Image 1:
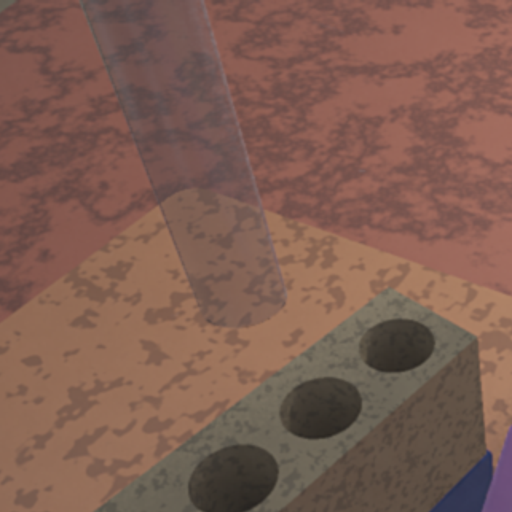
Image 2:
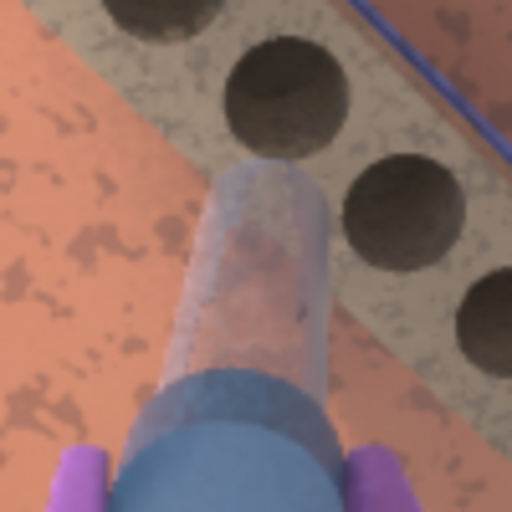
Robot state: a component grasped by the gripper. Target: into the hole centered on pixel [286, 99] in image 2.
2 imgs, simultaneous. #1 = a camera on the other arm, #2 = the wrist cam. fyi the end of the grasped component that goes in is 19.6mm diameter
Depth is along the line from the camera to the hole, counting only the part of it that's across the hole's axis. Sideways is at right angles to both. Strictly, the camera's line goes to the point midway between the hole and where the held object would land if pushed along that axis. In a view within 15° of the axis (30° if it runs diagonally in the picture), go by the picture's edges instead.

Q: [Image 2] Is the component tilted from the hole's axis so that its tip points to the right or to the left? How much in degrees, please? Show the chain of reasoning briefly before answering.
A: Tip at (266, 218)
50 mm back along its center line: (251, 327)
If it were straight, that would be at (288, 327)
The difference has a component of 36.7 px to the left
At about 7.83 px/mm, that's 36.7 / 7.83 = 4.7 mm
Its tail end leans asin(4.7 / 50) = 5° that way, so its tip points to the right
Answer: 5° right
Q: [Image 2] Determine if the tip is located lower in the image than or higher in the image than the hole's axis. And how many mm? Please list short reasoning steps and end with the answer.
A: Tip at (266, 218), hole at (286, 99)
Gap along the axis ≈ 33.3 mm
Pushed straight in, it lands at (254, 163)
Its miss has a component of 64.0 px toward the bottom of the picture
Scale that way ≈ 5.82 px/mm
Offset = 64.0 / 5.82 = 11.0 mm
Answer: 11.0 mm lower
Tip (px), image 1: (245, 304)
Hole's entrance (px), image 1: (321, 407)
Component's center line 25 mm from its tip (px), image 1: (213, 210)
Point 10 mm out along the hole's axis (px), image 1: (313, 382)
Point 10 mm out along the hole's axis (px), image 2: (290, 113)
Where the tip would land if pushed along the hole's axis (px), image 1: (279, 396)
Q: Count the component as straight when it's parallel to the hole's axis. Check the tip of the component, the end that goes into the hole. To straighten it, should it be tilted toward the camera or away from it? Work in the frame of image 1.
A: Away from it
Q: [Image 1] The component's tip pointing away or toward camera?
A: toward
